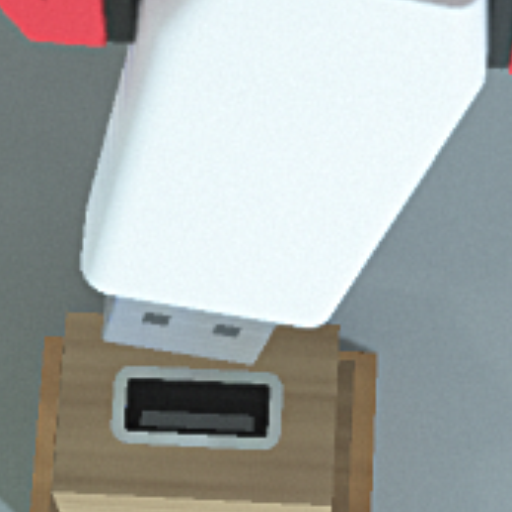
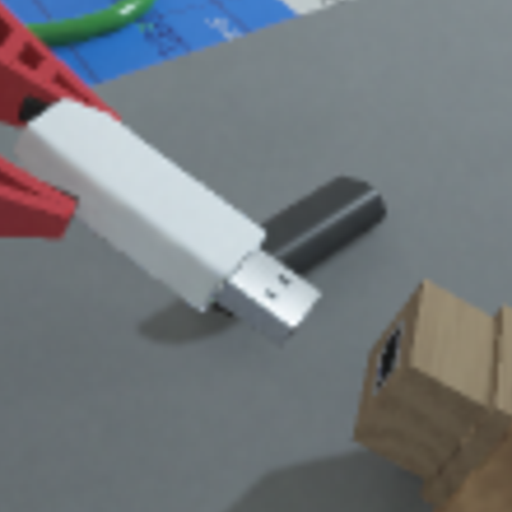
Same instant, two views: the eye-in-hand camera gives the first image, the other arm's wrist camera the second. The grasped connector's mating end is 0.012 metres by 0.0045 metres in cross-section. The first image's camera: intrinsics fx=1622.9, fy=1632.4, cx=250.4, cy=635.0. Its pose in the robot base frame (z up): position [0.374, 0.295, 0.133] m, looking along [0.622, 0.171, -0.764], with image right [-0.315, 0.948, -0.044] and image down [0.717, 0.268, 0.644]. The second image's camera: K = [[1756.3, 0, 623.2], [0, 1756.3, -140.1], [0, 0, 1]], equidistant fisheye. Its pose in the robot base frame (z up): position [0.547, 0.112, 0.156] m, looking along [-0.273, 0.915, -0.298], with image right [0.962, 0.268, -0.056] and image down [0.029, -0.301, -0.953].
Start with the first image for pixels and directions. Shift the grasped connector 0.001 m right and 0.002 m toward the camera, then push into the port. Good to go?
Not yet. Swing the grasped connector's rear end 13° left, pivoting on its tip. Then make that move, and push it straight in.
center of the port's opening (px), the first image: (197, 407)
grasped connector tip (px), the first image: (180, 327)
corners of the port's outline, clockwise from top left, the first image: (127, 377), (270, 384), (268, 438), (123, 431)
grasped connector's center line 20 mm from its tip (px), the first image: (234, 206)
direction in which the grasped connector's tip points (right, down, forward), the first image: [-0.22, 0.21, 0.95]
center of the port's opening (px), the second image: (388, 357)
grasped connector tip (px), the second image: (302, 320)
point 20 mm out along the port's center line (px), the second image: (272, 290)
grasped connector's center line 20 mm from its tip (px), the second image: (191, 240)
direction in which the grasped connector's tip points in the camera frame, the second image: [0.82, 0.57, -0.04]
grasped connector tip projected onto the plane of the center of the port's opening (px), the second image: (383, 367)
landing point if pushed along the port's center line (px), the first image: (187, 391)

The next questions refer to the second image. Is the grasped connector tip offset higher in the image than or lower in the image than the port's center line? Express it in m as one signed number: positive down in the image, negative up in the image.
0.002
